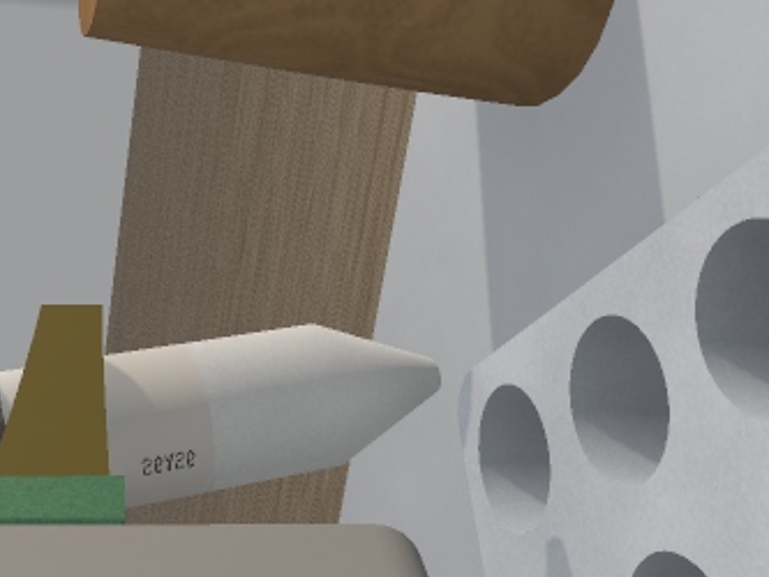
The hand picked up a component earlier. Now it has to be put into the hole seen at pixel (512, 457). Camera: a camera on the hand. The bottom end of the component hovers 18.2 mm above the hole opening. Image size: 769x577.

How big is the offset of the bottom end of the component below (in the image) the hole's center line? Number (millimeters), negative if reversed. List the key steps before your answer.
Tip at [431, 374], hole at [512, 457]
Gap along the axis ≈ 18.2 mm
Pushed straight in, it lands at [533, 378]
Its miss has a component of 79.9 px toward the top of the picture
Scale that way ≈ 6.13 px/mm
Offset = 79.9 / 6.13 = 13.0 mm
Final answer: -13.0
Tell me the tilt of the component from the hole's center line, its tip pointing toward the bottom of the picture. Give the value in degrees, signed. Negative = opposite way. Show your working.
Tip at [431, 374]
50 mm back along its center line: [144, 425]
If it were straight, that would be at [134, 364]
The difference has a component of 61.2 px toward the bottom of the picture
At about 6.67 px/mm, that's 61.2 / 6.67 = 9.2 mm
Its tail end leans asin(9.2 / 50) = 11° that way, so its tip points toward the top of the picture
Final answer: -11
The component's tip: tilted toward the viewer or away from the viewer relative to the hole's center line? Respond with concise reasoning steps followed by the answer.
If it were straight, the component would be seen about 65° from end-on
It's seen about 60° from end-on
Its tail end leans 65 - 60 = 5° toward the viewer, so its tip points away from the viewer
Final answer: Away
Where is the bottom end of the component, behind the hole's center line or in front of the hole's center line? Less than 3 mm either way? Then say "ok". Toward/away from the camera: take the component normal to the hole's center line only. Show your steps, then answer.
Tip at [431, 374], hole at [512, 457]
Gap along the axis ≈ 18.2 mm
Pushed straight in, it lands at [533, 378]
Its miss has a component of 26.4 px toward the viewer
Scale that way ≈ 2.98 px/mm
Offset = 26.4 / 2.98 = 8.9 mm
Final answer: In front
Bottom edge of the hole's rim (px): [516, 533]
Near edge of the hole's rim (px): [549, 461]
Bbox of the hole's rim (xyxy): [478, 384, 550, 534]
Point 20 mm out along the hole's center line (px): [402, 454]
